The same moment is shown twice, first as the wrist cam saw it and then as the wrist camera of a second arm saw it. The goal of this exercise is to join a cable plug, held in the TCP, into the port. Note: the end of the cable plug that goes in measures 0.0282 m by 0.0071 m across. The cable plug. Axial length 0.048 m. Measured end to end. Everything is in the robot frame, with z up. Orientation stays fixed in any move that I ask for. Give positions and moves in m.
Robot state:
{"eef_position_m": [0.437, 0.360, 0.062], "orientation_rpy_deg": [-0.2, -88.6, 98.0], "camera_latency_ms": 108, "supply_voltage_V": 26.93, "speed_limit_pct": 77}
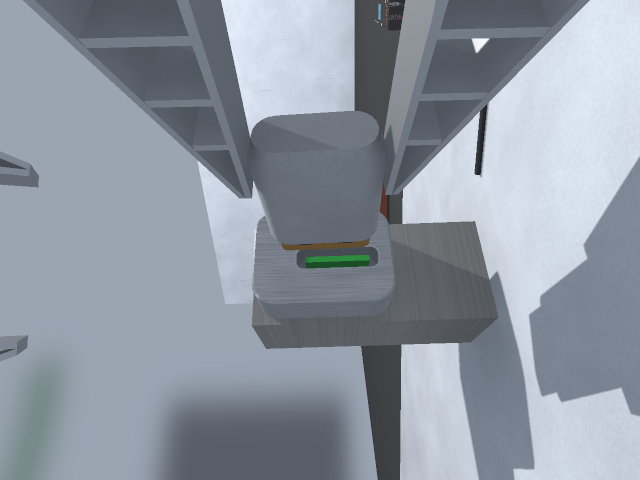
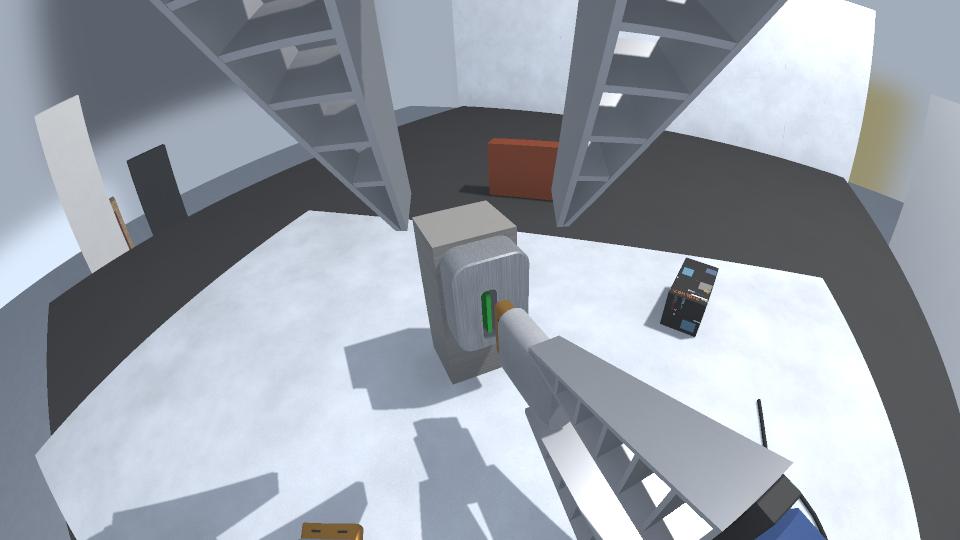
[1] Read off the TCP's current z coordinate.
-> 0.062
